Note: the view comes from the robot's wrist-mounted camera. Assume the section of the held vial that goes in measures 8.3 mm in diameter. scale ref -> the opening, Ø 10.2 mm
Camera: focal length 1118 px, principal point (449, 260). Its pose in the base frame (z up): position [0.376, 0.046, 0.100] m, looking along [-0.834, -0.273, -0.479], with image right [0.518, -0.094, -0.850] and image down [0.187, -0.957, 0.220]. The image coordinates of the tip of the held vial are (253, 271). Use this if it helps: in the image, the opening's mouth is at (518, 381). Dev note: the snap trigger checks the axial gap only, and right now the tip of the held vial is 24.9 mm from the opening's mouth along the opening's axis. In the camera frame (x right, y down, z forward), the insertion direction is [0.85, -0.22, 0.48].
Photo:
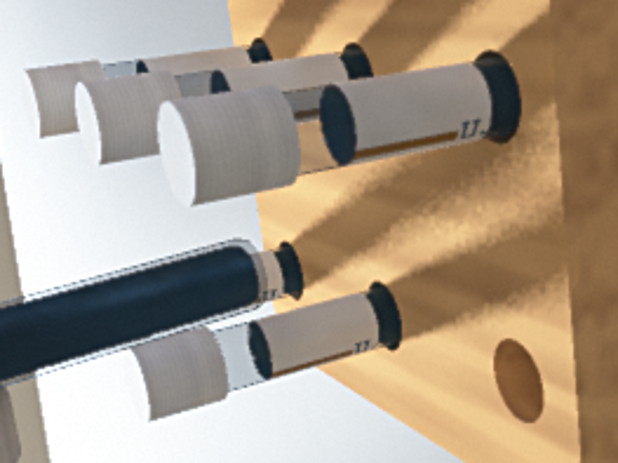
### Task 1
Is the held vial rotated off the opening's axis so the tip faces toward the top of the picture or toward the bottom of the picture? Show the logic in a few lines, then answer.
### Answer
Tip at (253, 271)
20 mm back along its center line: (76, 322)
If it were straight, that would be at (73, 315)
The difference has a component of 8.7 px toward the bottom of the picture
At about 9.64 px/mm, that's 8.7 / 9.64 = 0.9 mm
Its rear end leans asin(0.9 / 20) = 3° that way, so its tip points toward the top of the picture
Answer: Up
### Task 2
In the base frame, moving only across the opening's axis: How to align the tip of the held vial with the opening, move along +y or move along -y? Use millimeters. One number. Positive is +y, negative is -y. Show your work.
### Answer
Move toward the bottom of the picture ≈ 20.2 mm, along [0.36, -0.93, 0.00]
Move to the far side ≈ -7.4 mm, along [-0.93, -0.36, 0.00]
y: 20.2 × -0.93 + -7.4 × -0.36 = -16.1 mm
Answer: -16.1
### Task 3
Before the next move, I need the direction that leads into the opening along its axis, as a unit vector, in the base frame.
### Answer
[0.00, 0.00, -1.00]
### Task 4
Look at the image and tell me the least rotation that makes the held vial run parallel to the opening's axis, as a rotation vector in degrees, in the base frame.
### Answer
[-2, -3, 0]
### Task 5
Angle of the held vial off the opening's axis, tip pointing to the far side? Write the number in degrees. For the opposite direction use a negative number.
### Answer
2
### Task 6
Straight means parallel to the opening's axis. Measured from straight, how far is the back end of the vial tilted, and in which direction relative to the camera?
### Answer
2°, toward the camera
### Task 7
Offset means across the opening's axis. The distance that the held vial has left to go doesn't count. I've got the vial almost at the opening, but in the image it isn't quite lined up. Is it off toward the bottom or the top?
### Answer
top
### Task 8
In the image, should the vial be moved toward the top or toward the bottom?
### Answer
Bottom
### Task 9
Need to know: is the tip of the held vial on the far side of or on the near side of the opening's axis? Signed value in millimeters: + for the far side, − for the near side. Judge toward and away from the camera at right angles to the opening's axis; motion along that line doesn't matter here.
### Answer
7.4
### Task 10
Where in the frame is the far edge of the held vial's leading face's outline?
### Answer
(242, 277)
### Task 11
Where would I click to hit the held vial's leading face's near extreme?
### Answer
(264, 266)
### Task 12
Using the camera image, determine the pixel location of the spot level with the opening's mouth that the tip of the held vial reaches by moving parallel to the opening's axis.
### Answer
(442, 226)
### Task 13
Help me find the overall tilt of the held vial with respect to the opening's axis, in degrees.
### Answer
3 deg
